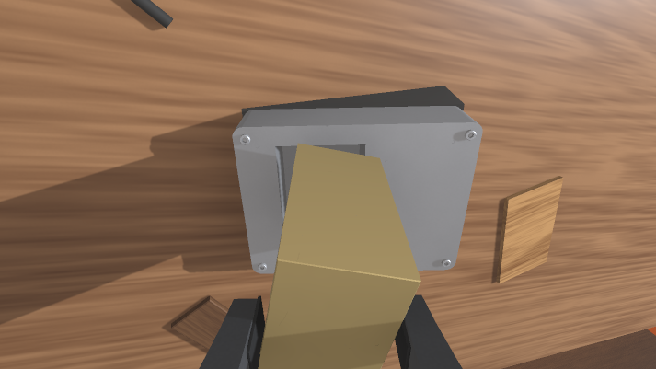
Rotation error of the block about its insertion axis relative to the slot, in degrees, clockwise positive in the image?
+13
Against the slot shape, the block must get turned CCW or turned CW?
CCW
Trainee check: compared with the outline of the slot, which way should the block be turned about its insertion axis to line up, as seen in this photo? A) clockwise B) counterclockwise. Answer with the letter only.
B
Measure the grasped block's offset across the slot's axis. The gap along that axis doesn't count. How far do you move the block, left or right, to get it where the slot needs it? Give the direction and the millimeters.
2.7 mm left
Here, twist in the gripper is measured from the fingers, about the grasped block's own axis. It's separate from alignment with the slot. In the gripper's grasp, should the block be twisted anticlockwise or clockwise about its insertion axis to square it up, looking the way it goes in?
Anticlockwise
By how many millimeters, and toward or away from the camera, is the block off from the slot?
3.7 mm toward the camera.
